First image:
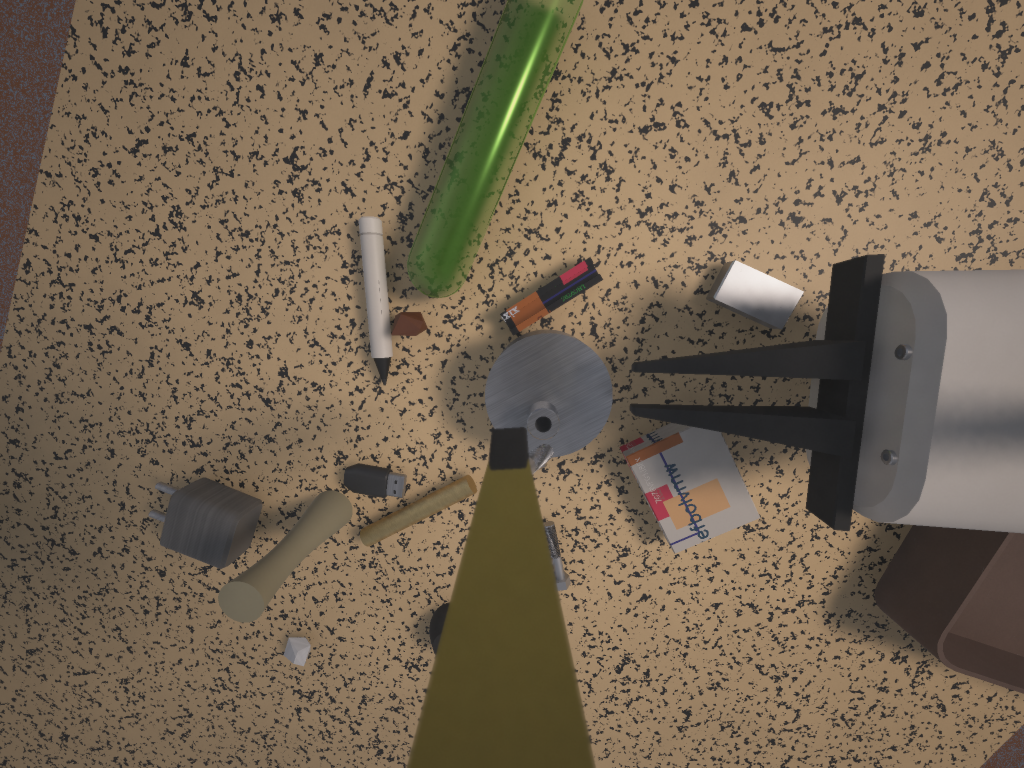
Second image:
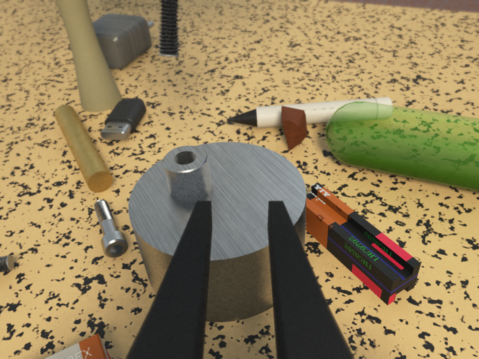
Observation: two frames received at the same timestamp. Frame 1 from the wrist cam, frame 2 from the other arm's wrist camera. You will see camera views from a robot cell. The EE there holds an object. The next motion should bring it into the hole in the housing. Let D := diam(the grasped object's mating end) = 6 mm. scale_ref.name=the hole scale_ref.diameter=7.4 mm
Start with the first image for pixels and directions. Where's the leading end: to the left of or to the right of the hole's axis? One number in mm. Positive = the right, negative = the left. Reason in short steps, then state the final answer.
Leading end at (545, 451), hole at (543, 424)
Gap along the axis ≈ 34.8 mm
Pushed straight in, it lands at (542, 423)
Its miss has a component of 0.4 px to the left
Scale that way ≈ 2.28 px/mm
Offset = 0.4 / 2.28 = 0.2 mm
=> -0.2
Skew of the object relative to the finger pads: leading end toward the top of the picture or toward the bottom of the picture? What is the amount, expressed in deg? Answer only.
down, 16°
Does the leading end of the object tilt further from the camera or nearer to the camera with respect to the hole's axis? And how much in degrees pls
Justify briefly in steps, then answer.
Leading end at (545, 451)
10 mm back along its center line: (537, 458)
If it were straight, that would be at (546, 463)
The difference has a component of 4.9 px nearer to the camera
At about 2.89 px/mm, that's 4.9 / 2.89 = 1.7 mm
Its tail end leans asin(1.7 / 10) = 10° that way, so its leading end points further from the camera
=> further, 10°
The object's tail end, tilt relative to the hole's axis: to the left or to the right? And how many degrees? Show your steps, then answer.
Leading end at (545, 451)
10 mm back along its center line: (537, 458)
If it were straight, that would be at (546, 463)
The difference has a component of 8.9 px to the left
At about 3.06 px/mm, that's 8.9 / 3.06 = 2.9 mm
Its tail end leans asin(2.9 / 10) = 17° that way, so its leading end points to the right
=> left, 17°
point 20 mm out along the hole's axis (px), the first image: (544, 439)
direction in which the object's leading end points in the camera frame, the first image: [0.35, -0.05, 0.93]
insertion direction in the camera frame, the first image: [0.05, -0.19, 0.98]
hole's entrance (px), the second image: (185, 157)
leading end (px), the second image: (168, 55)
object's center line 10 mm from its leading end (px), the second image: (169, 16)
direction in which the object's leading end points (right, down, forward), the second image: [-0.07, 0.93, 0.36]
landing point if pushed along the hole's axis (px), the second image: (187, 157)
